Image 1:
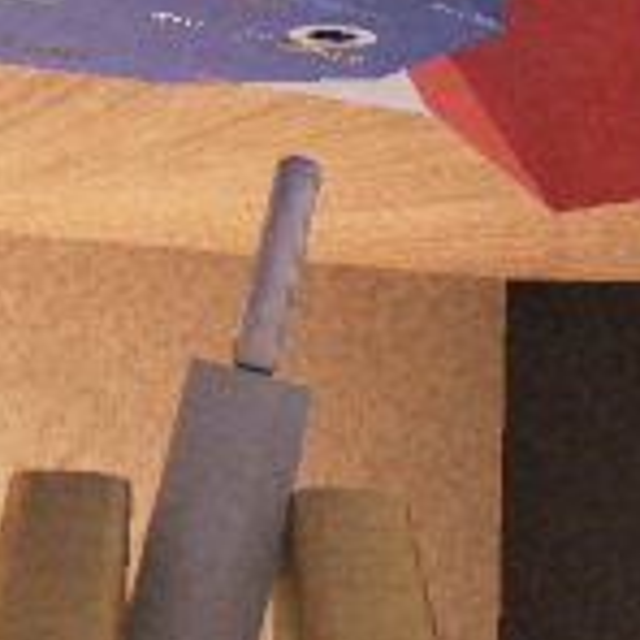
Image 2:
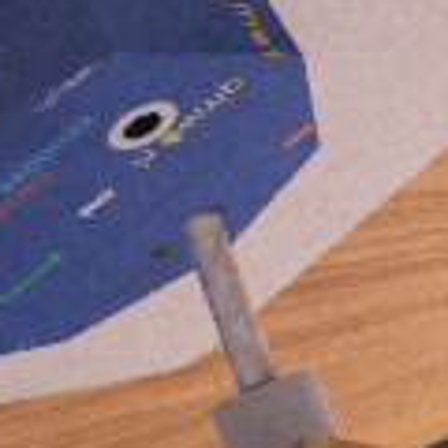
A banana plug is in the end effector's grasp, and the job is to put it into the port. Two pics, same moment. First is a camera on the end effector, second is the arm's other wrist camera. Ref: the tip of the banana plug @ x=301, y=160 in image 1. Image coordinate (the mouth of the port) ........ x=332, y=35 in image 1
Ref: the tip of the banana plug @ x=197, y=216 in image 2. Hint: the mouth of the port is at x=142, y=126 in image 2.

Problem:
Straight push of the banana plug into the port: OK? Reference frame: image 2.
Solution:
Not yet. Tilt the banana plug's tail end 8° to the right and 7° toward the viewer, pivoting on its leading end. Shift the banana plug 0.5 mm to the left and 2.4 mm toward the viewer. Then push it straight in.
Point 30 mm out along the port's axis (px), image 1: x=311, y=398
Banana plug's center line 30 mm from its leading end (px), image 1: x=216, y=526
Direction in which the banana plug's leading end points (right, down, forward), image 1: [0.25, -0.93, 0.26]
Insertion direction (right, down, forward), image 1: [0.08, -0.97, 0.21]
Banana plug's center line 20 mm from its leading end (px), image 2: x=269, y=411
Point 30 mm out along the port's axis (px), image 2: x=282, y=386
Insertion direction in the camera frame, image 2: [-0.48, -0.77, 0.42]
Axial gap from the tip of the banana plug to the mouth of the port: 10.7 mm
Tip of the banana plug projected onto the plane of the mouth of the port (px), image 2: x=152, y=133
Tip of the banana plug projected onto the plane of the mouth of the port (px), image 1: x=309, y=38
